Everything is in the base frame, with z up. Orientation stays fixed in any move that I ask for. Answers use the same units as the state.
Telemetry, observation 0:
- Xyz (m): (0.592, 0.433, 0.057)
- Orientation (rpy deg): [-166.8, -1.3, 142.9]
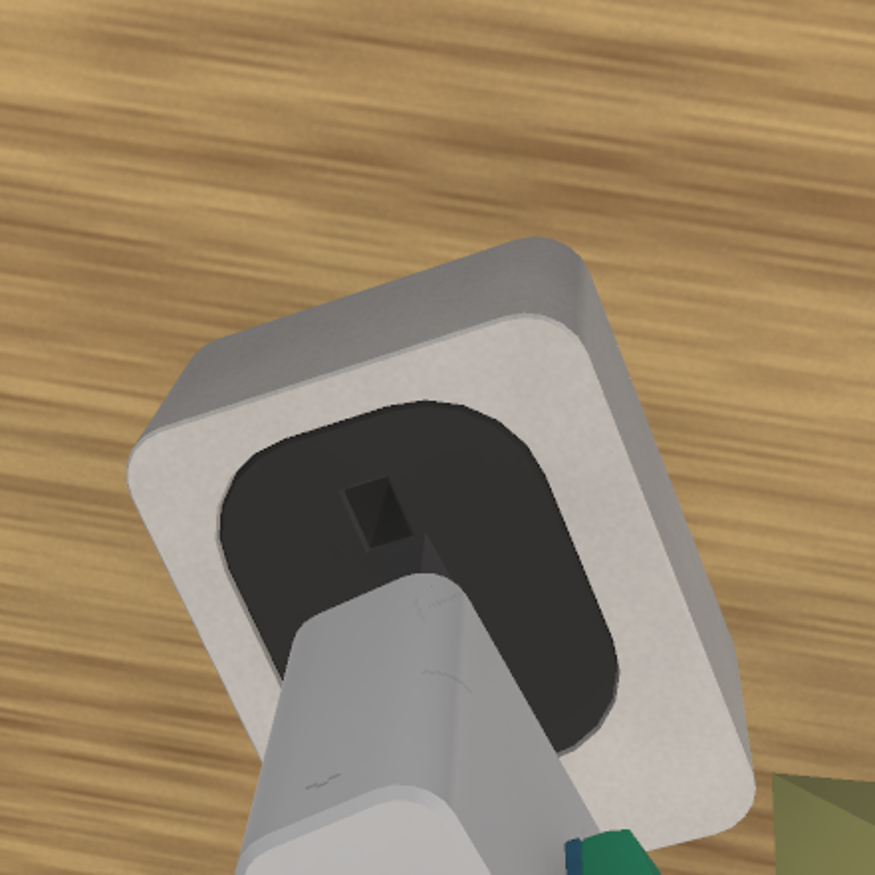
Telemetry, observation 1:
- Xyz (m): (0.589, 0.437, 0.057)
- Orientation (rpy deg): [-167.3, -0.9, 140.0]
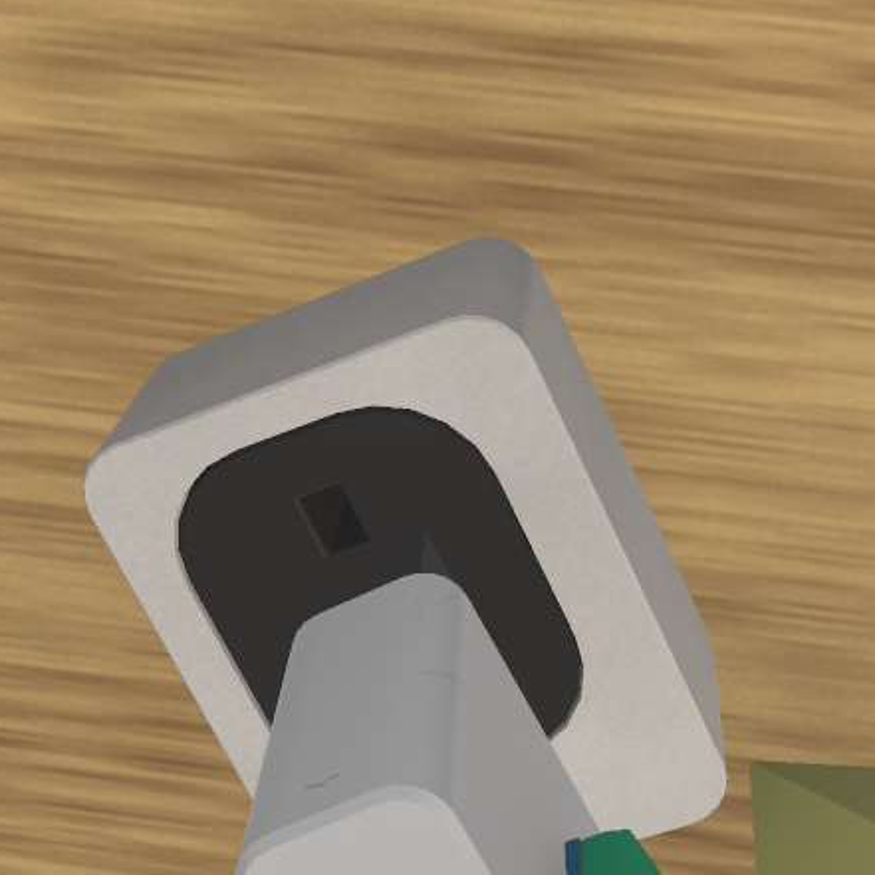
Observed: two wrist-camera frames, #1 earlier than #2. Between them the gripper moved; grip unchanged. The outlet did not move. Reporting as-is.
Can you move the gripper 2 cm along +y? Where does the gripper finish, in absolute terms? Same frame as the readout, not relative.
(0.589, 0.457, 0.057)
